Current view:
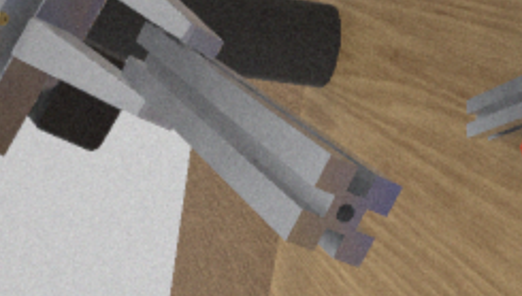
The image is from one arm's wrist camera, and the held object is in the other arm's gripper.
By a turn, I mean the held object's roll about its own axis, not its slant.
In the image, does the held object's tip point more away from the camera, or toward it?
Toward
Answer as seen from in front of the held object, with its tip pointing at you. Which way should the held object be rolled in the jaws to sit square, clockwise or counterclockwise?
Clockwise
